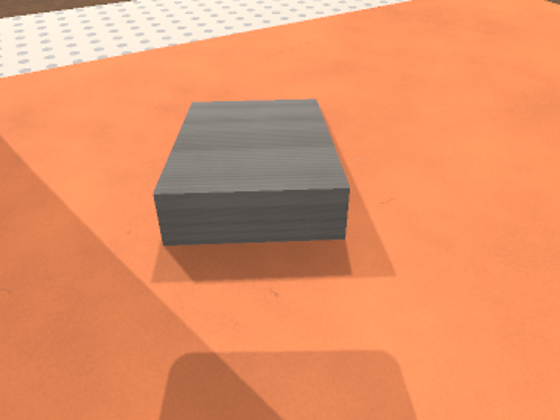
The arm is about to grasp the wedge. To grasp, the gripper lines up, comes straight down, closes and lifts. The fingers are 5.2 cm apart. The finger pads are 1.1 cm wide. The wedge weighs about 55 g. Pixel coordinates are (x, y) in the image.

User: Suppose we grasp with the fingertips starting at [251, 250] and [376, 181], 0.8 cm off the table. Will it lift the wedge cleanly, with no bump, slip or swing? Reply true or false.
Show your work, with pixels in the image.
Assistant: Way in: clear.
The fingers overlap it by 1.2 cm from their tips.
They meet a corner or a slope.
That's too steep for friction to hold.
Answer: false
